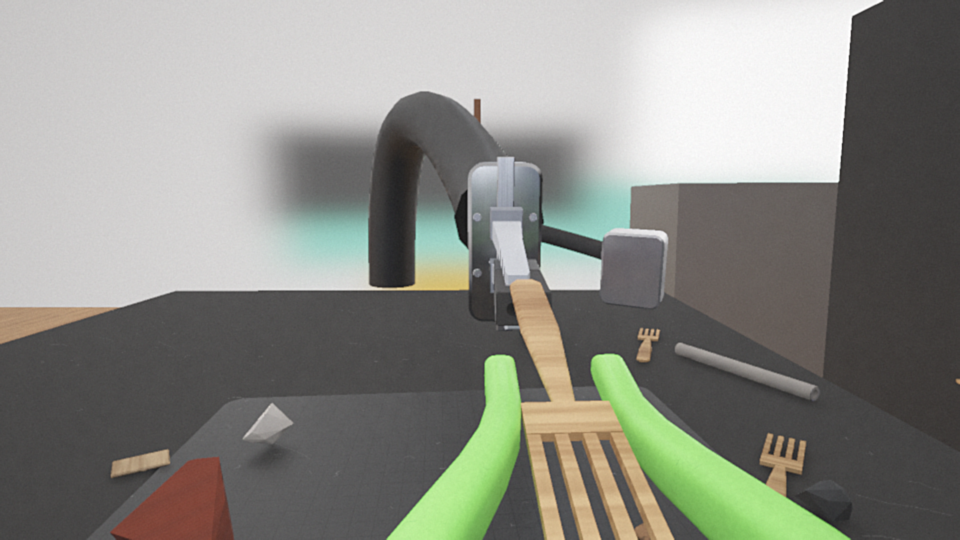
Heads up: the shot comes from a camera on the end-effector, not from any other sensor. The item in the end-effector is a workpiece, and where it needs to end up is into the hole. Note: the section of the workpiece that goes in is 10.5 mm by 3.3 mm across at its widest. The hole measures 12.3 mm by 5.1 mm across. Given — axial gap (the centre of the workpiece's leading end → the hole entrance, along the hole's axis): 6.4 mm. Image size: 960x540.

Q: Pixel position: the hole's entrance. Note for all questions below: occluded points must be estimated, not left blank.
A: (523, 309)

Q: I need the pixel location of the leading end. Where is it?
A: (524, 282)

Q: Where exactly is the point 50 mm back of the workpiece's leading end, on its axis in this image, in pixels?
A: (548, 356)

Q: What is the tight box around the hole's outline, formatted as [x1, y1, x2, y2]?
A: [506, 302, 541, 316]

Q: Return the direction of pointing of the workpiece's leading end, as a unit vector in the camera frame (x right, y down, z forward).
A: [-0.04, -0.33, 0.94]

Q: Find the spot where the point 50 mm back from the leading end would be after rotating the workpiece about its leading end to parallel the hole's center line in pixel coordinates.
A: (539, 330)

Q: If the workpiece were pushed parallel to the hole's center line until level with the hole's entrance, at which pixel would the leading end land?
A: (522, 277)

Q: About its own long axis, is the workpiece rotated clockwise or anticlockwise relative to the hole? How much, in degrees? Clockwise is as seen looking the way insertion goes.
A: 0 degrees

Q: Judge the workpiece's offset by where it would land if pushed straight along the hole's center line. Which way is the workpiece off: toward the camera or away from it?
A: Toward the camera, 11.1 mm.

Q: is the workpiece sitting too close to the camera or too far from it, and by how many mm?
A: too close to the camera, 11.1 mm

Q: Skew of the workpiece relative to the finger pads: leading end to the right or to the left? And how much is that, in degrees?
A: Left, 1 degree

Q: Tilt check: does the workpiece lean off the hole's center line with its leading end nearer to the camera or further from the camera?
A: Nearer

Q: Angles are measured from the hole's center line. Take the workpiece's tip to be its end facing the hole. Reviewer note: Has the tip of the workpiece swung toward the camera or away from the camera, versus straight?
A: The tip has swung 8° toward the camera.
